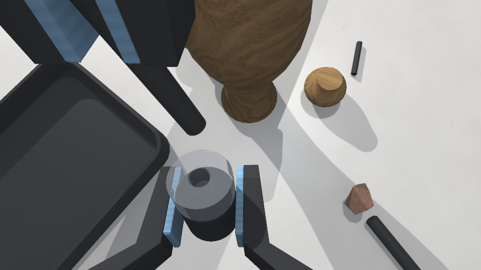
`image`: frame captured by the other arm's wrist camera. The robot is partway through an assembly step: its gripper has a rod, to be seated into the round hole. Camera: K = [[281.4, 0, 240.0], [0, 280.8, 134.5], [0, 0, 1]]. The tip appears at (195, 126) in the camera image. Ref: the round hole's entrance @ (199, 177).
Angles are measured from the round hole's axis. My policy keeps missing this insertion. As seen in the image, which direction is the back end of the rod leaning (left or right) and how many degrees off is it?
Left, 16 degrees
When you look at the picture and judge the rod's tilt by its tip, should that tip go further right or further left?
The tip should go further left.
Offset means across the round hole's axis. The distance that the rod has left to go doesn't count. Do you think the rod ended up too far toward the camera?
Yes
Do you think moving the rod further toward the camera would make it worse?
Yes
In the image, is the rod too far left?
No
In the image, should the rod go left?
Yes
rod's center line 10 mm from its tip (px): (165, 88)
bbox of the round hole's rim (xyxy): [188, 168, 210, 186]
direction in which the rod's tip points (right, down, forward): [0.32, 0.53, 0.78]
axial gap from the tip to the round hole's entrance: 18.7 mm
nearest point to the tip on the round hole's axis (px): (181, 125)
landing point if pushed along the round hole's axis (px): (210, 177)
